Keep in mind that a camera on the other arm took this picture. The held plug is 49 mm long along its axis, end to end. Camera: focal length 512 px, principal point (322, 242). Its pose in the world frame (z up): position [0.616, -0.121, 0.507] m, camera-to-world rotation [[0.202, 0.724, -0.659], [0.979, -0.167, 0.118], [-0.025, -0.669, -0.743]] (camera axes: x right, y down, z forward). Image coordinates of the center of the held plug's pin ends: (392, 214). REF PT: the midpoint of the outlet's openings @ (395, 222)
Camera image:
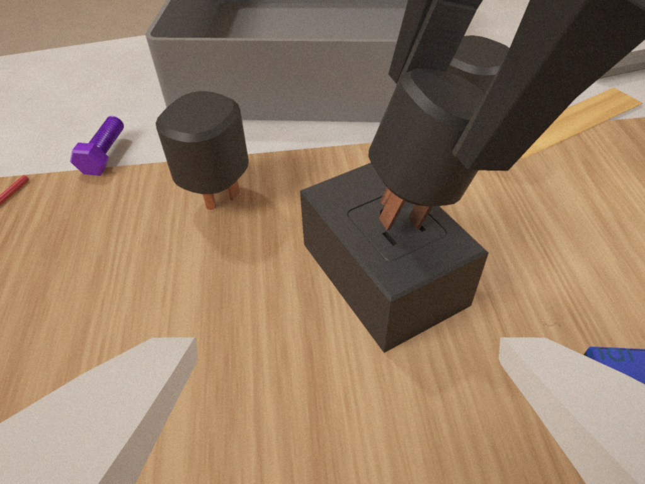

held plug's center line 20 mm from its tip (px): (415, 171)
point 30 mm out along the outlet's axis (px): (403, 157)
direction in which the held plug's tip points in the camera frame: [-0.30, 0.70, 0.65]
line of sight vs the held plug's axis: 55°
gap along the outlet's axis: 3 mm
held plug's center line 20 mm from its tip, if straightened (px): (397, 172)
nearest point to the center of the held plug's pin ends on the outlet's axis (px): (396, 217)
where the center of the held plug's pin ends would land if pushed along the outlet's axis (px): (392, 219)
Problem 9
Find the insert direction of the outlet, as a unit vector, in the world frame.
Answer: [0.00, 0.00, -1.00]
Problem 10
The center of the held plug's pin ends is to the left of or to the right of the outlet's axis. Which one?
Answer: left
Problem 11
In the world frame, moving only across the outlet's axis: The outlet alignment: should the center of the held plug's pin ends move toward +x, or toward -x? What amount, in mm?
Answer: +x, 2 mm
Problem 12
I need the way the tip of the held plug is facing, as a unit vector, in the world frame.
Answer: [0.02, -0.33, -0.94]
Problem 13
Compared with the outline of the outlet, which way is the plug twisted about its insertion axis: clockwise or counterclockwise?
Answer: It's twisted clockwise.
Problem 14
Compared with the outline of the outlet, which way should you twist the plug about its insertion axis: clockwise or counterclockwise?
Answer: Twist it counterclockwise.
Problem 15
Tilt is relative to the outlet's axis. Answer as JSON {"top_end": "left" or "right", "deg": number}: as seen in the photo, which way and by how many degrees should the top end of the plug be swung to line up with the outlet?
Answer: {"top_end": "left", "deg": 18}
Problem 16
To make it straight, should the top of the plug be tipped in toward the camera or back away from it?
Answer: It should be tipped 8 degrees in toward the camera.
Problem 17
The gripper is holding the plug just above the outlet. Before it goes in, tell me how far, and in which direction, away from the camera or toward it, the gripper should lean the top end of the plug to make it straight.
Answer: 8 degrees, toward the camera
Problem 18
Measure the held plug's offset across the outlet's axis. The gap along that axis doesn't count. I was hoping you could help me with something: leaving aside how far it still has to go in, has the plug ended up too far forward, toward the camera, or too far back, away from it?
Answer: back
